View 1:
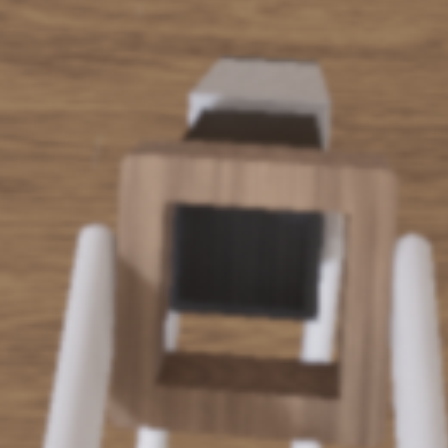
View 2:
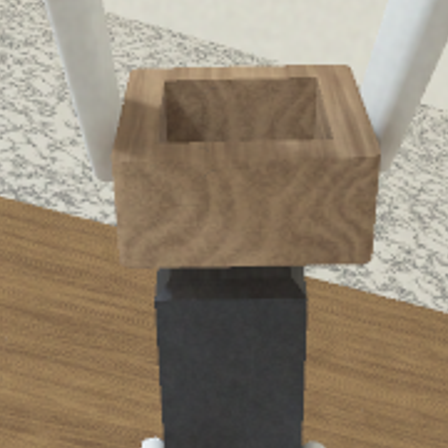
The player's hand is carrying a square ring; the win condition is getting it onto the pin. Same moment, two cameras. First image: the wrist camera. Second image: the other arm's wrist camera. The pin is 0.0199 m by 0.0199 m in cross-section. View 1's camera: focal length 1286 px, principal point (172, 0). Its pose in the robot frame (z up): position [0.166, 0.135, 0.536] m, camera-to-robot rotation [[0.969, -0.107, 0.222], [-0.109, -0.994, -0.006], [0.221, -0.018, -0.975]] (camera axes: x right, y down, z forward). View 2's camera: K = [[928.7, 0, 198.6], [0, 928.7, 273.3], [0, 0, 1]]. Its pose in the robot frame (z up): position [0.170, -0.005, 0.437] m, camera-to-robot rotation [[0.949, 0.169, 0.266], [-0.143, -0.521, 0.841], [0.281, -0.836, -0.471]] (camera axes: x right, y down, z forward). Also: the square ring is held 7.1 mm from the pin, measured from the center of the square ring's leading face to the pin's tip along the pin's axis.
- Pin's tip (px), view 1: (243, 242)
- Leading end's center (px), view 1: (255, 270)
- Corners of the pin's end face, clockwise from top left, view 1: (183, 175), (310, 183), (304, 310), (177, 301)
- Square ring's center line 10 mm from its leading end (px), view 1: (253, 291)
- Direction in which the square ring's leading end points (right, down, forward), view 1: [0.09, -0.02, 1.00]
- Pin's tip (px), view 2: (229, 247)
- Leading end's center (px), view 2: (242, 208)
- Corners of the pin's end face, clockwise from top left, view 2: (174, 220), (284, 218), (291, 277), (169, 279)
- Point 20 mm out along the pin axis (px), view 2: (228, 110)
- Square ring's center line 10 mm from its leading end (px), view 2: (242, 137)
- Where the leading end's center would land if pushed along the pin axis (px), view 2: (243, 254)
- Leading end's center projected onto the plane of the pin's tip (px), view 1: (256, 258)
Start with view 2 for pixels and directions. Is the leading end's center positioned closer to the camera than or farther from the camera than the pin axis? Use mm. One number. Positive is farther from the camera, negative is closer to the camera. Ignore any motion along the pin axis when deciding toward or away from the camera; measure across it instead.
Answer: -1.8
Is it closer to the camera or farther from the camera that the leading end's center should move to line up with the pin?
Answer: Farther
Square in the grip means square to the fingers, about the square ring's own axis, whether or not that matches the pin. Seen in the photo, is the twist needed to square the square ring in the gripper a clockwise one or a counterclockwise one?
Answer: It's a counterclockwise twist.
